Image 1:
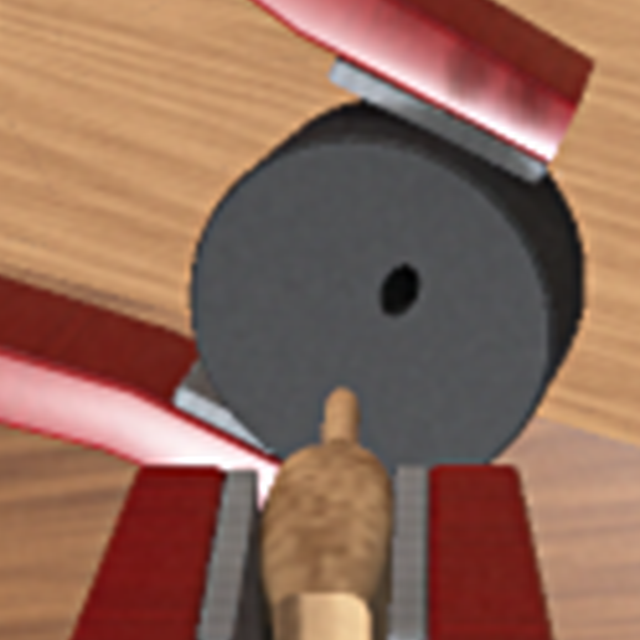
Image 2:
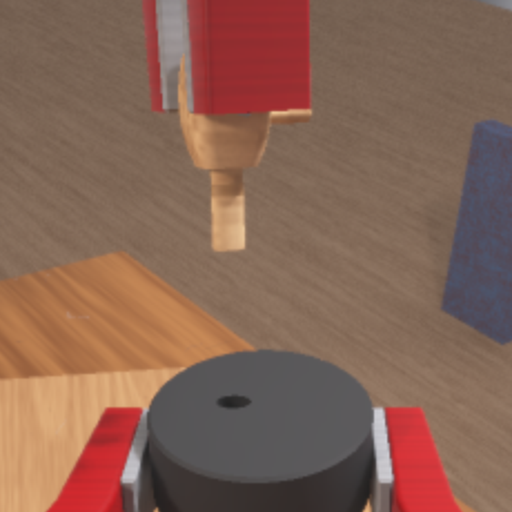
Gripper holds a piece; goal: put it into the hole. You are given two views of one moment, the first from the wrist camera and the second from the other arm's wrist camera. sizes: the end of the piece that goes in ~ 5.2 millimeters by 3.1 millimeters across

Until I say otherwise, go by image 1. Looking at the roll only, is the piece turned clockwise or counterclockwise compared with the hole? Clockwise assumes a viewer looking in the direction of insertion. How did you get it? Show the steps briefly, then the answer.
Across its tip, its midline runs from (325, 413) to (360, 413)
Matched to the hole, that would run from (326, 407) to (359, 419)
So it's rolled about 23° counterclockwise
So: counterclockwise
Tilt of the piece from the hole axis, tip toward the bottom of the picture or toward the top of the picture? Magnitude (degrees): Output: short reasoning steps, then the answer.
Tip at (342, 413)
30 mm back along its center line: (324, 615)
If it were straight, that would be at (221, 571)
The difference has a component of 40.1 px toward the bottom of the picture
At about 12.16 px/mm, that's 40.1 / 12.16 = 3.3 mm
Its rear end leans asin(3.3 / 30) = 6° that way, so its tip points toward the top of the picture
So: 6° up
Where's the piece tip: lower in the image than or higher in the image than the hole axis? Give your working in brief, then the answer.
Tip at (342, 413), hole at (399, 290)
Gap along the axis ≈ 27.1 mm
Pushed straight in, it lands at (425, 305)
Its miss has a component of 12.7 px toward the bottom of the picture
Scale that way ≈ 9.6 px/mm
Offset = 12.7 / 9.6 = 1.3 mm
So: lower
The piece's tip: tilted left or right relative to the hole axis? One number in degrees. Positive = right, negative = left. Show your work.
Tip at (342, 413)
30 mm back along its center line: (324, 615)
If it were straight, that would be at (221, 571)
The difference has a component of 97.1 px right
At about 12.91 px/mm, that's 97.1 / 12.91 = 7.5 mm
Its rear end leans asin(7.5 / 30) = 14° that way, so its tip points left
So: -14
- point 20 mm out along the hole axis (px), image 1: (337, 366)
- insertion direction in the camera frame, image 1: [0.23, -0.28, 0.93]
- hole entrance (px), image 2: (233, 401)
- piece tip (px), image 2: (229, 249)
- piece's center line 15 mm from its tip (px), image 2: (226, 153)
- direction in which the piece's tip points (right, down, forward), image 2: [0.01, 0.98, 0.21]
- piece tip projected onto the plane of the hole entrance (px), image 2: (235, 391)
